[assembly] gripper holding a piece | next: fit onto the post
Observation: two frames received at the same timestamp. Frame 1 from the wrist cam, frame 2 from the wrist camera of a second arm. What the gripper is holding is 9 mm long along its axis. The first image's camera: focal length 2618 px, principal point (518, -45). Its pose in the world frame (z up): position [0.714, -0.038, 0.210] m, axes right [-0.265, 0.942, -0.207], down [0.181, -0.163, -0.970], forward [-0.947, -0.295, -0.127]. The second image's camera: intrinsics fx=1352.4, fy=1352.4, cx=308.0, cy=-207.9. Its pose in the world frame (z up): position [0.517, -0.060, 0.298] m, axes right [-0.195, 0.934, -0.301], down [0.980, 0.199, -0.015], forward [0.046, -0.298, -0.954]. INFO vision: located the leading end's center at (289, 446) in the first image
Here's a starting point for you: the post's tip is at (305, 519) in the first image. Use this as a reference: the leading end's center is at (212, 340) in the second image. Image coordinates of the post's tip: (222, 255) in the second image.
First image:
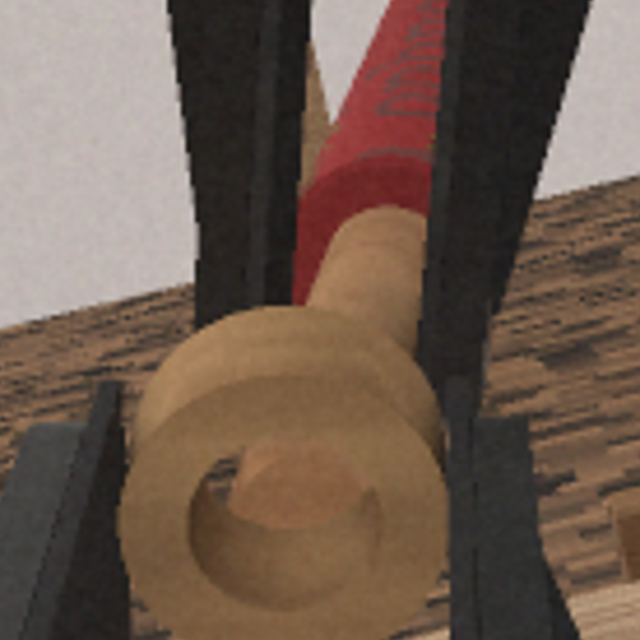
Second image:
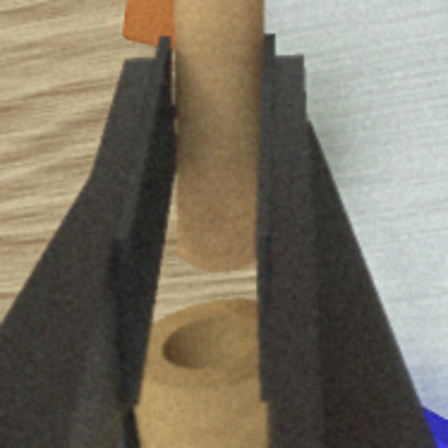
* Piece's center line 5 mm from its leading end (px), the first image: (286, 489)
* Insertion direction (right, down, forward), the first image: [0.07, -0.25, 0.97]
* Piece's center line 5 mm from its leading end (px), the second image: (219, 385)
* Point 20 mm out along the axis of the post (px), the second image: (223, 431)
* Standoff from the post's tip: 5.9 mm
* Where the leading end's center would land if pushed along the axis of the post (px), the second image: (211, 286)
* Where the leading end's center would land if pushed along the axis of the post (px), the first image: (304, 404)

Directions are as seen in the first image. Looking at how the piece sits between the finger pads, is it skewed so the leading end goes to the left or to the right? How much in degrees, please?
Left, 2 degrees

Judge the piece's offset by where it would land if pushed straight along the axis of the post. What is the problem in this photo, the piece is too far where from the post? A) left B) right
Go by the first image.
A

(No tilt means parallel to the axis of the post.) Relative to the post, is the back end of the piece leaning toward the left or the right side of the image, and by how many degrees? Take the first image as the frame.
Toward the right side, 8 degrees

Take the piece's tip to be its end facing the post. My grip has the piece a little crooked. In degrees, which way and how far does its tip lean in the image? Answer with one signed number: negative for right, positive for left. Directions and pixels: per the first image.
8°

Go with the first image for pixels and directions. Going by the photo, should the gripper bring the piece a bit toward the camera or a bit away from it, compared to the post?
A bit away from the camera, 7.1 mm.

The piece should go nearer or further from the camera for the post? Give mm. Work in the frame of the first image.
Further, 7.1 mm.

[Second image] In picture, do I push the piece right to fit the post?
Yes

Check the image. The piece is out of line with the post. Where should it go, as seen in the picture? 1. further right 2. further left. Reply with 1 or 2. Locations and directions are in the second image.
1
